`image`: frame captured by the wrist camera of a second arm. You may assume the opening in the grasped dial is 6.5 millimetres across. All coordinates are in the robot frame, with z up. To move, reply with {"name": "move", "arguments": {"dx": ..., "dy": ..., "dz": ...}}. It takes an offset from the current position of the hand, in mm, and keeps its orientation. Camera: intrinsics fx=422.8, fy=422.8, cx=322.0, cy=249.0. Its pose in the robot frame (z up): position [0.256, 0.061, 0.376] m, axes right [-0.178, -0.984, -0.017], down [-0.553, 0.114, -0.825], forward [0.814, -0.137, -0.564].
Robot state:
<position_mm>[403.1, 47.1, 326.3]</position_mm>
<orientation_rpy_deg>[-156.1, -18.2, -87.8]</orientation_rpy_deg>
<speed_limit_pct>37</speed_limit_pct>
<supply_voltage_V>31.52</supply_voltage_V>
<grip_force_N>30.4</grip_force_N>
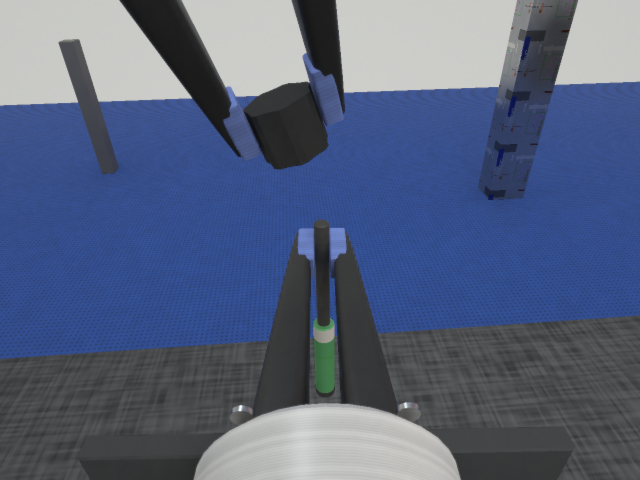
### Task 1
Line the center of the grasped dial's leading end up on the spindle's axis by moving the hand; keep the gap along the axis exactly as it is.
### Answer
{"name": "move", "arguments": {"dx": -2.2, "dy": -7.6, "dz": 0.0}}
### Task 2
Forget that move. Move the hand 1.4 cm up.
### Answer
{"name": "move", "arguments": {"dx": 0.0, "dy": 0.0, "dz": 14.0}}
